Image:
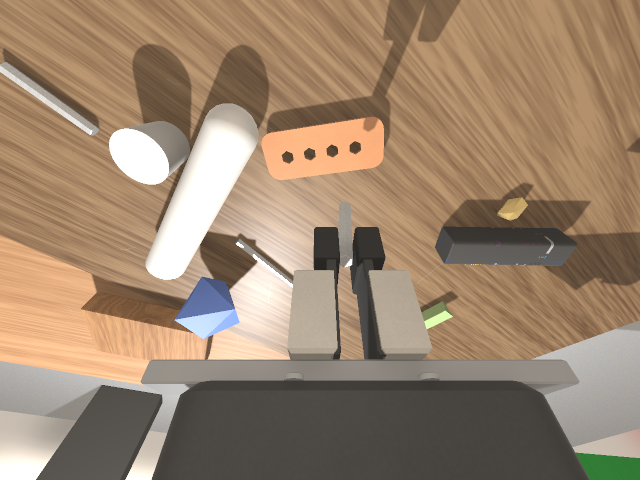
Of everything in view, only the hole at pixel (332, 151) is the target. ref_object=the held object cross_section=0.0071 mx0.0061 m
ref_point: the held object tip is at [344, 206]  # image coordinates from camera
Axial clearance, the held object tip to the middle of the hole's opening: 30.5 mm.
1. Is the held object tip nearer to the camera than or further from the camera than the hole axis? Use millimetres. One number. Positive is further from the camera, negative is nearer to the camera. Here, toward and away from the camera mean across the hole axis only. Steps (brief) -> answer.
Tip at [344, 206], hole at [332, 151]
Gap along the axis ≈ 30.5 mm
Pushed straight in, it lands at [342, 183]
Its miss has a component of 33.7 px further from the camera
Scale that way ≈ 1.56 px/mm
Offset = 33.7 / 1.56 = 21.6 mm
Answer: 21.6
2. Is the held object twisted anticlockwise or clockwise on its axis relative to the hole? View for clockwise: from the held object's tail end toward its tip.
Clockwise
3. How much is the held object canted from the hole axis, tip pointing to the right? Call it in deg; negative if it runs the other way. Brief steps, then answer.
Tip at [344, 206]
30 mm back along its center line: [344, 239]
If it were straight, that would be at [348, 239]
The difference has a component of 3.5 px to the left
At about 2.24 px/mm, that's 3.5 / 2.24 = 1.6 mm
Its tail end leans asin(1.6 / 30) = 3° that way, so its tip points to the right
Answer: 3
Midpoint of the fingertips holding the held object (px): [344, 247]
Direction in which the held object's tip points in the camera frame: [0.08, -0.60, 0.79]
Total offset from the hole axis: 21.9 mm
